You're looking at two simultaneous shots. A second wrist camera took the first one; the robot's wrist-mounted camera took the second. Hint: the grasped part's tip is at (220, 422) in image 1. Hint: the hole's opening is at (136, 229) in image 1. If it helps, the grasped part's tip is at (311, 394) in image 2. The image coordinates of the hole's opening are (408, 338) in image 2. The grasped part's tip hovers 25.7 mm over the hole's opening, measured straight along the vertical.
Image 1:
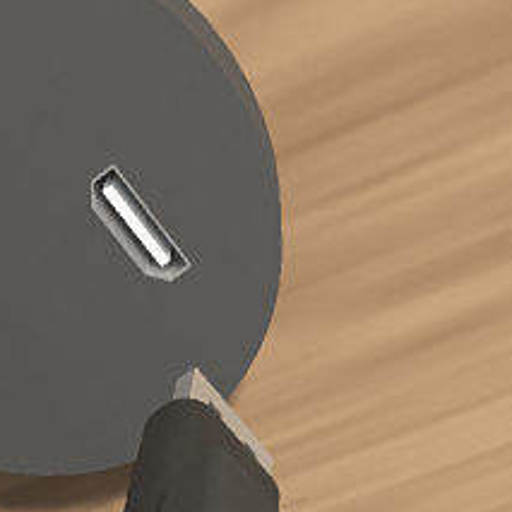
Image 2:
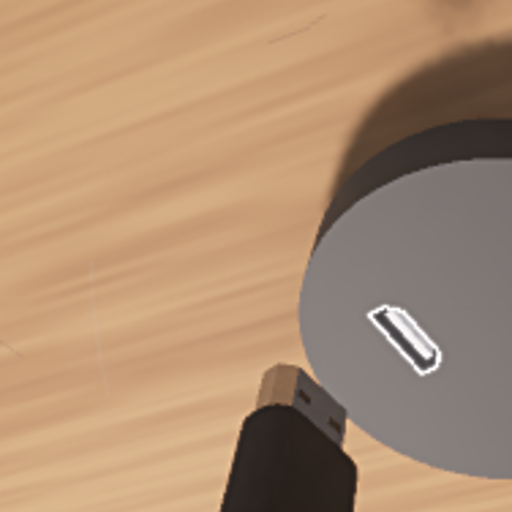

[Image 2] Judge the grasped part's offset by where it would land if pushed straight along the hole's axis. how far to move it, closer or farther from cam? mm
farther, 10.3 mm

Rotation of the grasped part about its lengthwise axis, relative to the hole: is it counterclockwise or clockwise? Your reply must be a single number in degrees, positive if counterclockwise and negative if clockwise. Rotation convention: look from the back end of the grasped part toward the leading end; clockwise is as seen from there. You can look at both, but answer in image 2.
+1.9

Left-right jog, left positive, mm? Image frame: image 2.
-12.5 mm

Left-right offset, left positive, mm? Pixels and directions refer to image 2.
12.5 mm

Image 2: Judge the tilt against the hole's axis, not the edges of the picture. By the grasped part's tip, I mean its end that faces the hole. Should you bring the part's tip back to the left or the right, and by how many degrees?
The right, 3.1°
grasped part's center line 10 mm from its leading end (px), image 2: (300, 453)
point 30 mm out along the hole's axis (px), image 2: (385, 490)
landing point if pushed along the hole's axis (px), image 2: (341, 274)
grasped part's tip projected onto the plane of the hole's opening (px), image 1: (224, 325)
